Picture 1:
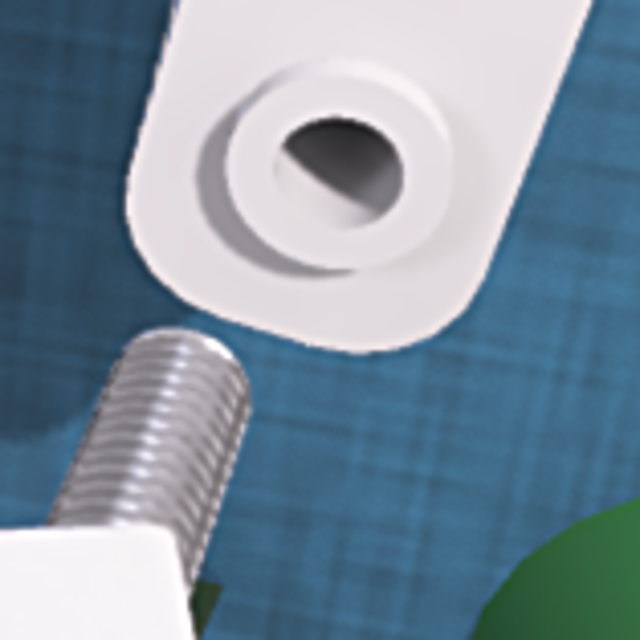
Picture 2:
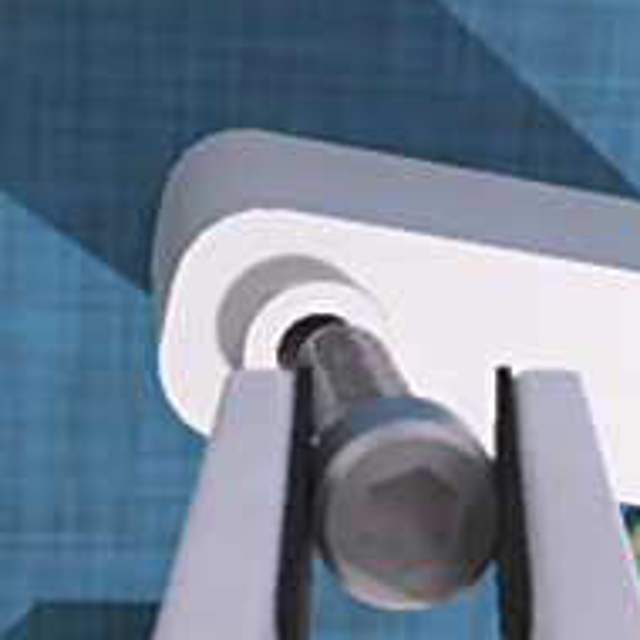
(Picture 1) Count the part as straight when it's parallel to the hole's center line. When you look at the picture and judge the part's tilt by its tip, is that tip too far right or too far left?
The tip is too far right.

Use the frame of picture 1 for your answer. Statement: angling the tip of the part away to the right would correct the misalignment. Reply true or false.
false

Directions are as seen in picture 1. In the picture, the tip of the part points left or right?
right

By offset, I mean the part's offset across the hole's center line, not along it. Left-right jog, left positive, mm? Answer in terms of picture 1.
-9.1 mm

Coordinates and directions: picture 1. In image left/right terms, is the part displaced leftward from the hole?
Yes

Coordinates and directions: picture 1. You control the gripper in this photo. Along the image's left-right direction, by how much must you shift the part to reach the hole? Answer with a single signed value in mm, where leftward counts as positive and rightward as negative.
-9.1 mm

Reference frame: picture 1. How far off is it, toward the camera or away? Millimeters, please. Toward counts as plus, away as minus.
-1.3 mm

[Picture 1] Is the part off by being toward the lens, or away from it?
Away from the lens, 1.3 mm.
